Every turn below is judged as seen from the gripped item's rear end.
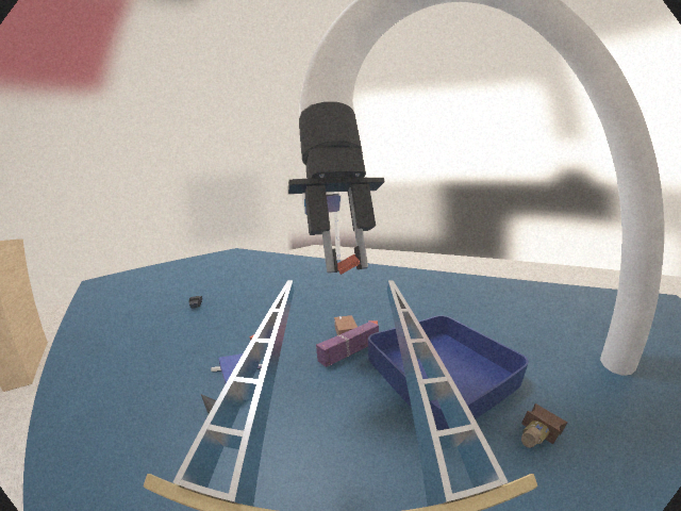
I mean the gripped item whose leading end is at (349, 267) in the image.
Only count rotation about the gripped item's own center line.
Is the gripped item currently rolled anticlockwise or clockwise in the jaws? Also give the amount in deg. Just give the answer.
clockwise, 25 degrees
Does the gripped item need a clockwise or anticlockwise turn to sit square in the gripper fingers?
anticlockwise
